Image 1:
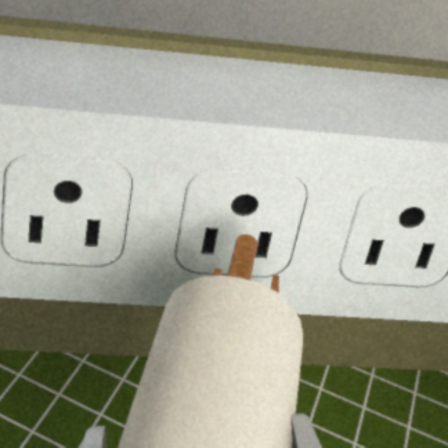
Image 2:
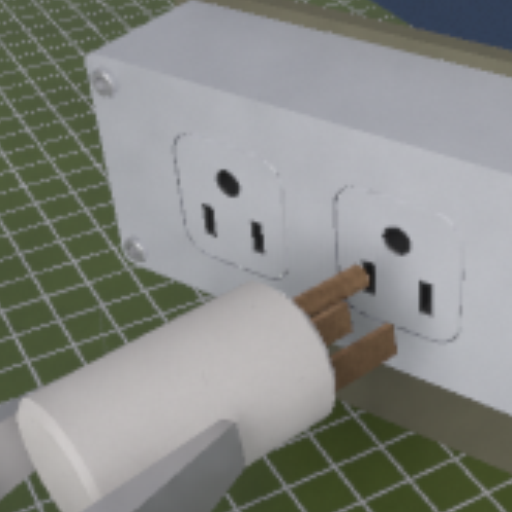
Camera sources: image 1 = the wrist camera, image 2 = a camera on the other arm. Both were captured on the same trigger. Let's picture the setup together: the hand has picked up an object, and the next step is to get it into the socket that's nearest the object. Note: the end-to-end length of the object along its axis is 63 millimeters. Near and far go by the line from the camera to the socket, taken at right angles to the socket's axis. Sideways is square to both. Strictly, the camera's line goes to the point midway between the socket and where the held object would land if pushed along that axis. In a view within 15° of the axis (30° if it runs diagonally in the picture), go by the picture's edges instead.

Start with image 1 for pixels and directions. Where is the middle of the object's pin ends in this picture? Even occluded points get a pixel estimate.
(247, 263)

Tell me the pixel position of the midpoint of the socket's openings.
(240, 225)

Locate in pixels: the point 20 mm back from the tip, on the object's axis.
(232, 332)

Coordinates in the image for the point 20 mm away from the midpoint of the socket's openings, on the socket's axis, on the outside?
(252, 289)

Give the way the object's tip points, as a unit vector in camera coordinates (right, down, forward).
[0.21, -0.40, 0.89]

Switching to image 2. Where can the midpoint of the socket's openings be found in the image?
(396, 266)

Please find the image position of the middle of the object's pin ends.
(367, 302)

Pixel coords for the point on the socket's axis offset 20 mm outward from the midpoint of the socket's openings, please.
(337, 323)

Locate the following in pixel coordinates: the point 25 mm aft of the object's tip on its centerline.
(257, 365)

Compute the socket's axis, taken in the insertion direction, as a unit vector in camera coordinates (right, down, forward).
[0.55, -0.53, 0.65]

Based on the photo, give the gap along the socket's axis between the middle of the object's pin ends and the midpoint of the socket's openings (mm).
11.0

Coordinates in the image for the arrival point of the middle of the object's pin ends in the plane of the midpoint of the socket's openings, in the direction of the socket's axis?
(398, 272)

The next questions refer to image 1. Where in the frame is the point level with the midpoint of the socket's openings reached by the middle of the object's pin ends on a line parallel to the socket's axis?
(240, 229)

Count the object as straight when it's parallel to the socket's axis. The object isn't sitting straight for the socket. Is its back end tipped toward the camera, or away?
Toward

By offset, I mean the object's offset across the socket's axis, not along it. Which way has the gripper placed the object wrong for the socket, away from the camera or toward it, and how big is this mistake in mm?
Away from the camera, 1.2 mm.

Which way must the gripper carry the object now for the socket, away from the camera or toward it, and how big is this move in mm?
Toward the camera, 1.2 mm.

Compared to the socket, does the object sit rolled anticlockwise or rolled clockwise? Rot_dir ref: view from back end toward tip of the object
anticlockwise

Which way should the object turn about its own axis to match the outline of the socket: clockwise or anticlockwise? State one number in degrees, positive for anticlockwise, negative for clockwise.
-10

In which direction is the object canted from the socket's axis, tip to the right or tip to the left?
right

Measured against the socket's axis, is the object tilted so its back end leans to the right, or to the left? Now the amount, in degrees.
16° left

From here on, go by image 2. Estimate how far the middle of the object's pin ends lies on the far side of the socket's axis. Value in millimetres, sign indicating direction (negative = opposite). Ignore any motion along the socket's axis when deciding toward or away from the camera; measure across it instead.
+0.8

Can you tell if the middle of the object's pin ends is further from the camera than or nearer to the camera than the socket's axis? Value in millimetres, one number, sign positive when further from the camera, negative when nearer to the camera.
+0.8
